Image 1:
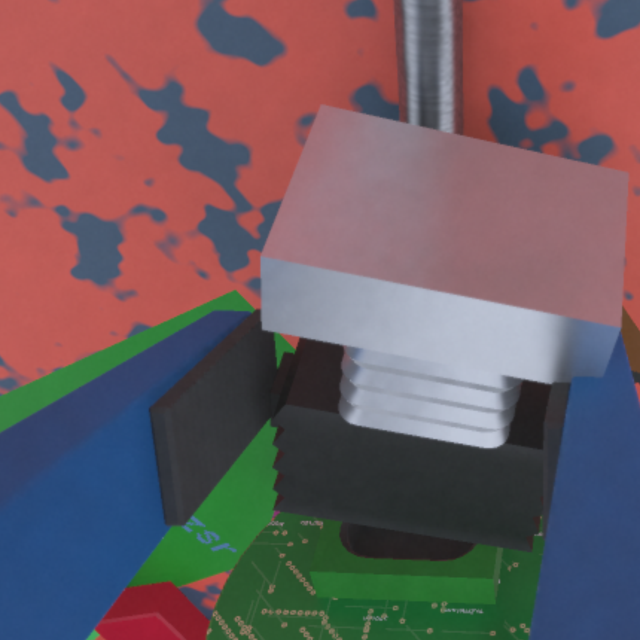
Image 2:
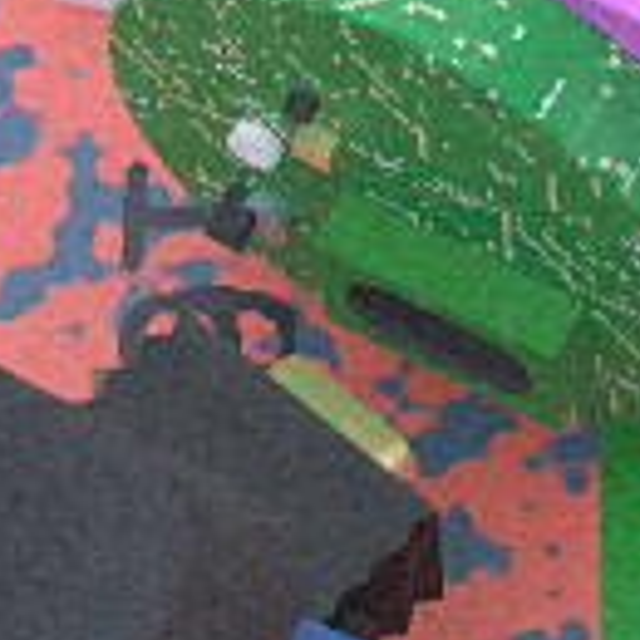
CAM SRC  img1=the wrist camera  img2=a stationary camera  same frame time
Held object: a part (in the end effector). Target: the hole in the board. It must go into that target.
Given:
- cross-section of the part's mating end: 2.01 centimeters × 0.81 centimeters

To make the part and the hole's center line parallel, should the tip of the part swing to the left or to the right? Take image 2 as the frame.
Left
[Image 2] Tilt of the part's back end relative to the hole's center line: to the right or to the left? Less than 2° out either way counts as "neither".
Left
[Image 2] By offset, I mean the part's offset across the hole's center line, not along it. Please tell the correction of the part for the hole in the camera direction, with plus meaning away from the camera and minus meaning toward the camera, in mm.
+3.4 mm
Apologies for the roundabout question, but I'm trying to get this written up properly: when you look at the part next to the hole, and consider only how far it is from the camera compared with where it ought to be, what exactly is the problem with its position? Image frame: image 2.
It's too close to the camera
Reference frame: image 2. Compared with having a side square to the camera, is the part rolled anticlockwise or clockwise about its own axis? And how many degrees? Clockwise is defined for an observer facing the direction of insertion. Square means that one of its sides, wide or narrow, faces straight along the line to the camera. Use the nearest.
22° anticlockwise
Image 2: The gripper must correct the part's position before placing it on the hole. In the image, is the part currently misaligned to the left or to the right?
To the left
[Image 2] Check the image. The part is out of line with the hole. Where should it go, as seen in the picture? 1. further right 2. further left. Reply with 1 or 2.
1
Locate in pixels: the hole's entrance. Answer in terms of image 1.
(410, 529)
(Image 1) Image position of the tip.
(412, 499)
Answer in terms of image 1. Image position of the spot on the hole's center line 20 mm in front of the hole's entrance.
(396, 452)
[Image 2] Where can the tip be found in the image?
(352, 412)
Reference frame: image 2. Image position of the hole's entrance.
(437, 338)
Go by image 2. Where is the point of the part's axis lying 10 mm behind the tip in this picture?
(288, 472)
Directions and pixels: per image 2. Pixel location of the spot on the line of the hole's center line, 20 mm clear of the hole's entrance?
(346, 484)
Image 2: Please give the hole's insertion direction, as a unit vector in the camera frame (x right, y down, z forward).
[0.48, -0.75, 0.46]
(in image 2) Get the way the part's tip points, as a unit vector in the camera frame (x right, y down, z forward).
[0.65, -0.60, 0.46]
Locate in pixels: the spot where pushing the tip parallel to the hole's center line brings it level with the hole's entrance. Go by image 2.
(415, 311)
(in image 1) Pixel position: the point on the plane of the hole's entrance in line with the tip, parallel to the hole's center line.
(421, 551)
